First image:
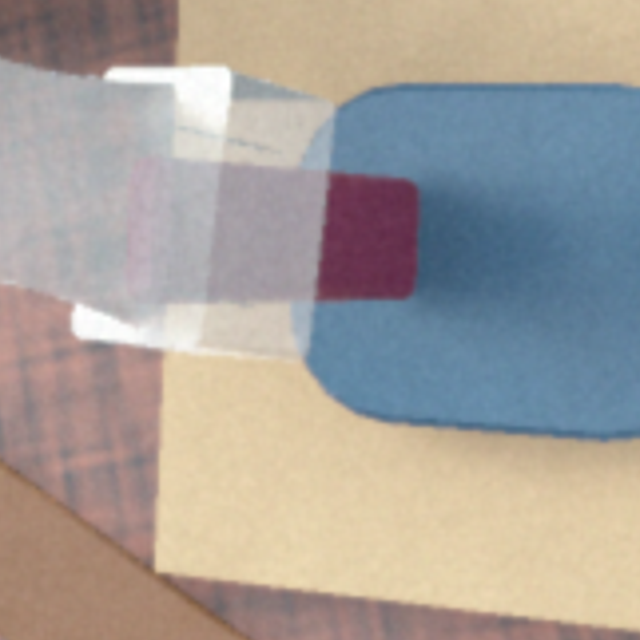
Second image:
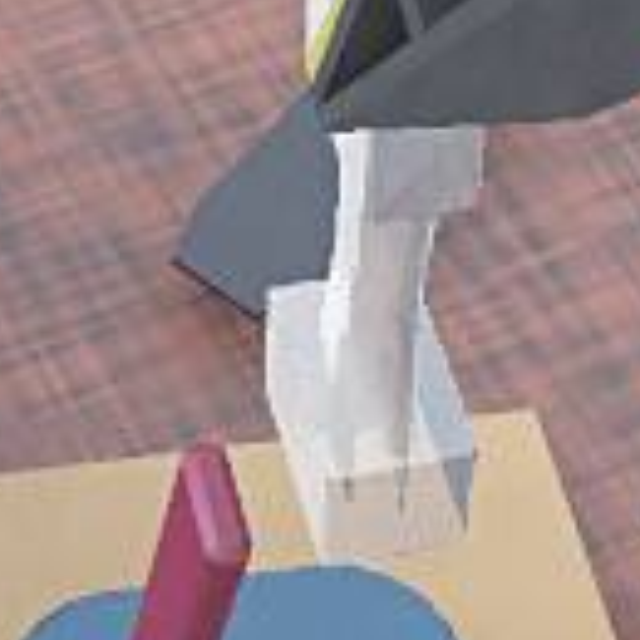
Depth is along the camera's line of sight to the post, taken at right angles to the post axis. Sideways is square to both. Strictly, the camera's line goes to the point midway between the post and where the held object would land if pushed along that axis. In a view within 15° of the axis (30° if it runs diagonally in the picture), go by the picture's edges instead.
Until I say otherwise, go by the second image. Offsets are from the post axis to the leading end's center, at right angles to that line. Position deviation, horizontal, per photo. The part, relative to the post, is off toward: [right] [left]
Right
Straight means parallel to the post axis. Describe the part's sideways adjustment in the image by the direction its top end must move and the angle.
Right, 9.6°
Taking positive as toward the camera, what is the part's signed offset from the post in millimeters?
-6.6 mm
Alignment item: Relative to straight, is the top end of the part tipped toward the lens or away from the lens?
The top end is tipped 1.9° away from the lens.
